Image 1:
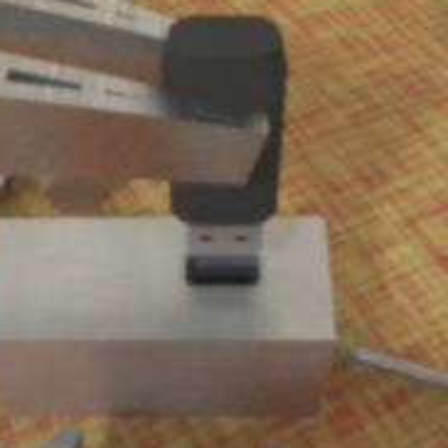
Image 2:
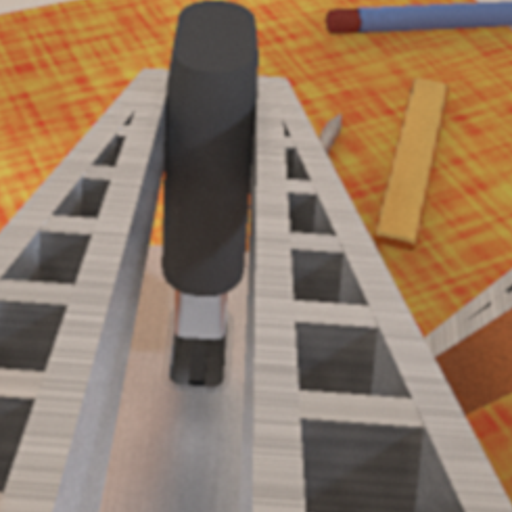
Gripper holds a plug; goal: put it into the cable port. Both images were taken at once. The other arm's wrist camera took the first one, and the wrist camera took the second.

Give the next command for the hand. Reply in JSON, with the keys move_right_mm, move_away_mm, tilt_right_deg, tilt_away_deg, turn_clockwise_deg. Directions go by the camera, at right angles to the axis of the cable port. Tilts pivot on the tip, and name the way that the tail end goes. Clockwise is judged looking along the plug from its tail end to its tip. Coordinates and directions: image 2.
{"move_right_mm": -0.1, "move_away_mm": 0.0, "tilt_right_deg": 0, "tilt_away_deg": 0, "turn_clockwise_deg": 0}
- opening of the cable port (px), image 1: (222, 268)
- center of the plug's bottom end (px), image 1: (223, 239)
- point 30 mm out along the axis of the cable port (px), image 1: (224, 167)
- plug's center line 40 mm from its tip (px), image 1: (224, 82)
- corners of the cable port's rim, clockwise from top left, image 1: (185, 252), (260, 252), (261, 286), (184, 286)
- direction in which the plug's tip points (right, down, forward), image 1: [0.03, 0.56, 0.83]
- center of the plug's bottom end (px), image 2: (202, 302)
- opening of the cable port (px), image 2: (199, 346)
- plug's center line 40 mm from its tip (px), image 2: (212, 92)
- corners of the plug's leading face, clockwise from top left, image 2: (180, 266), (229, 269), (225, 340), (172, 337)
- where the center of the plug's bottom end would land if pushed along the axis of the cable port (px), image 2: (199, 346)
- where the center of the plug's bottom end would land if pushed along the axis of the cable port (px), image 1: (223, 269)
